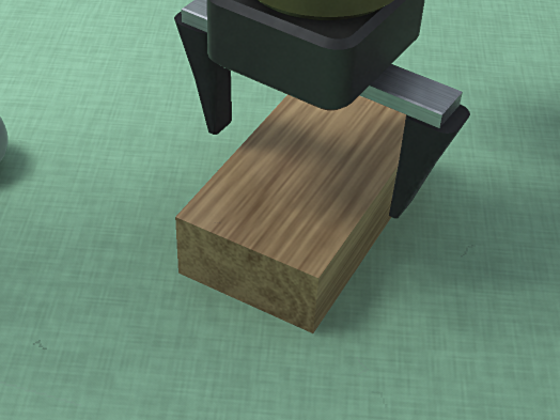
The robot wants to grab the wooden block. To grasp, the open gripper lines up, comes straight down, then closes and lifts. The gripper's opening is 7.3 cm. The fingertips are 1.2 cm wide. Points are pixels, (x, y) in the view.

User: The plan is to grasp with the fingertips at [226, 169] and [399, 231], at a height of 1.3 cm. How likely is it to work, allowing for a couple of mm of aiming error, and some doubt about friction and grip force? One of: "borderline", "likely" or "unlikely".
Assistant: likely
